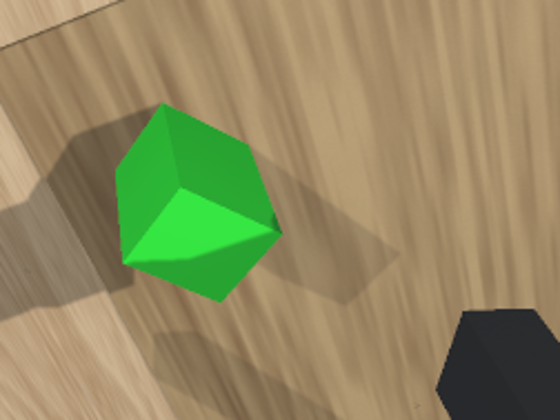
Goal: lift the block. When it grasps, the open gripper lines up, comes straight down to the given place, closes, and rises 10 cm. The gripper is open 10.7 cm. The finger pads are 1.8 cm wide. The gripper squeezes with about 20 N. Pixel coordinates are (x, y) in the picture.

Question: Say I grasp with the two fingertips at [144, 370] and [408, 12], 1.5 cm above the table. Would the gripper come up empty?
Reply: No.
